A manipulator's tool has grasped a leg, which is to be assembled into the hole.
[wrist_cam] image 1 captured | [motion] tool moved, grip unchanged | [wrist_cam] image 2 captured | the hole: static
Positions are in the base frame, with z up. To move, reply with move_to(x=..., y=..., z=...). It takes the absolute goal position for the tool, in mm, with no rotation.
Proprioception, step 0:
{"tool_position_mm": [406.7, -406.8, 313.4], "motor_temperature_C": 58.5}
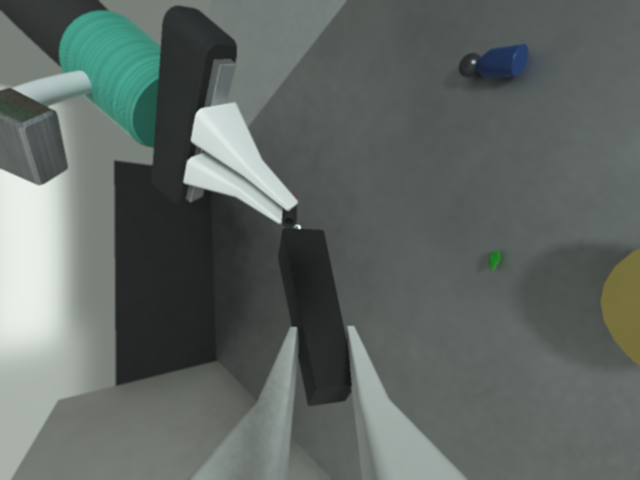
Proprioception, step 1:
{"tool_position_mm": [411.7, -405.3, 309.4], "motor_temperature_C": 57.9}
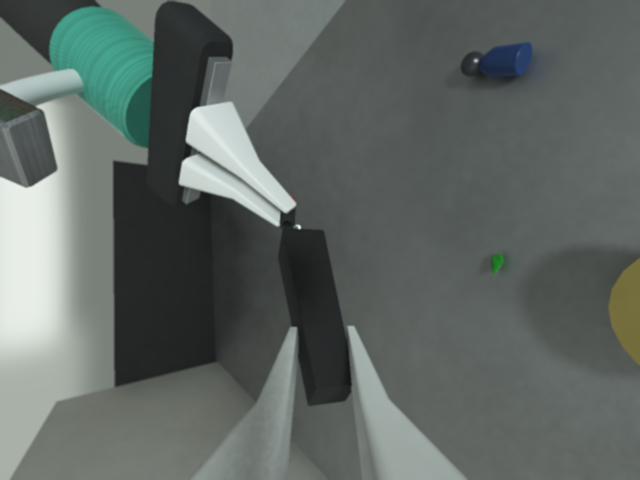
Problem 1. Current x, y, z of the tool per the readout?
[411.7, -405.3, 309.4]

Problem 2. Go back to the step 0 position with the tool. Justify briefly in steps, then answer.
Now at [411.7, -405.3, 309.4]
Move by [-5.0, -1.5, 4.0]
x: 411.7 - 5.0 = 406.7
y: -405.3 - 1.5 = -406.8
z: 309.4 + 4.0 = 313.4
So: move_to(x=406.7, y=-406.8, z=313.4)

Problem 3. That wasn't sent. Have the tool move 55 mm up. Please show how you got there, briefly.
Now at [411.7, -405.3, 309.4]
Move by [0.0, 0.0, 55.0]
x: 411.7 + 0.0 = 411.7
y: -405.3 + 0.0 = -405.3
z: 309.4 + 55.0 = 364.4
So: move_to(x=411.7, y=-405.3, z=364.4)
